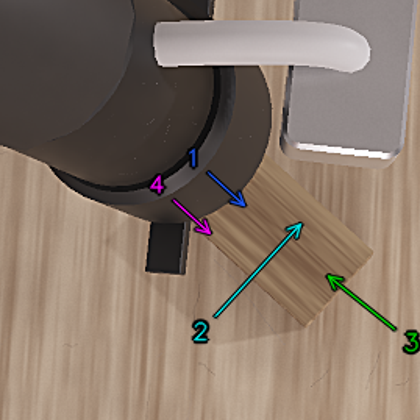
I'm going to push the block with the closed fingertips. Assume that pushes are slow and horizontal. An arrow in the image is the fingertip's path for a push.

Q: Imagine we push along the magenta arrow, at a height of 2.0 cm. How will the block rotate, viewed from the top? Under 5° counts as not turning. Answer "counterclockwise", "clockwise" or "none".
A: counterclockwise
